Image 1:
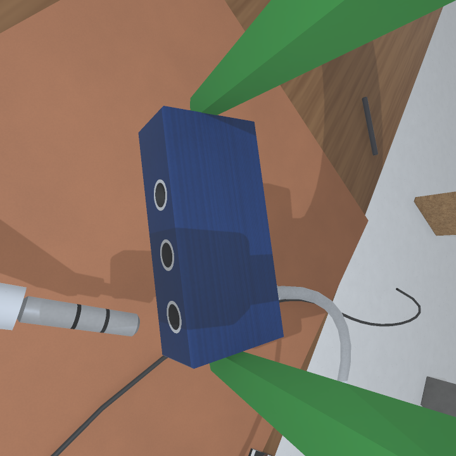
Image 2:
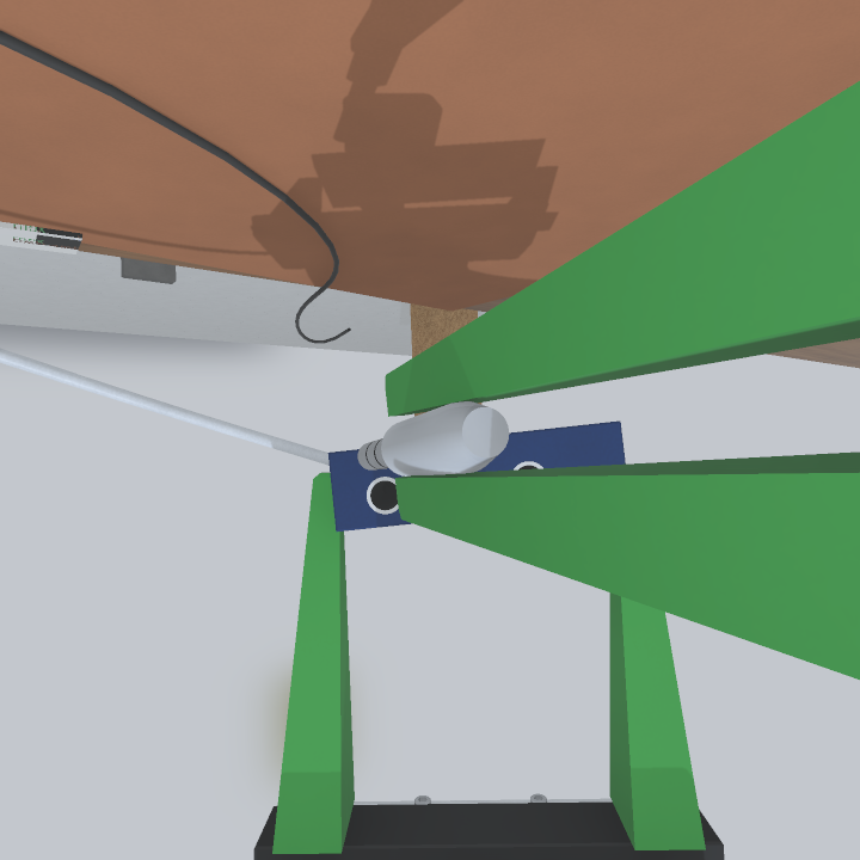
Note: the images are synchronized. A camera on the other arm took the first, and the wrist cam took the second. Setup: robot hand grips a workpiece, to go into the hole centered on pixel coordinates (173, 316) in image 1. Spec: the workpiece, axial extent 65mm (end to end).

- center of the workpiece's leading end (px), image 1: (136, 325)
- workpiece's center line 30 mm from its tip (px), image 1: (19, 308)
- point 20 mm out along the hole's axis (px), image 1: (99, 334)
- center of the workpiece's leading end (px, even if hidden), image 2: (370, 456)
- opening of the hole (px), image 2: (385, 495)
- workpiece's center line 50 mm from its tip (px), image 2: (446, 440)
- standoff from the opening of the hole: 7.4 mm
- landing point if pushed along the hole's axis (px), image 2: (374, 456)
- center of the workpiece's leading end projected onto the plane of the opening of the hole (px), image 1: (160, 319)
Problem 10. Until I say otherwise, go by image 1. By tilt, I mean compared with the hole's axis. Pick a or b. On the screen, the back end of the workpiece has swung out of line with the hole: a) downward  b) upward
b
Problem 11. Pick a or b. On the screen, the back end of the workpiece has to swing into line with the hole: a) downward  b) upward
a
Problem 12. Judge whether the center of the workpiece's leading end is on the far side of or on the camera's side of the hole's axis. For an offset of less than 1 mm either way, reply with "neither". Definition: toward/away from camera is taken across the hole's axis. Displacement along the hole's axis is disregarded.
far side
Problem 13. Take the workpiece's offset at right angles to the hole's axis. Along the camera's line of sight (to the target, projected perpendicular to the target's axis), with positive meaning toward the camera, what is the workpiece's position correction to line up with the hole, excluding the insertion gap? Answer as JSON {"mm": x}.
{"mm": 9.8}
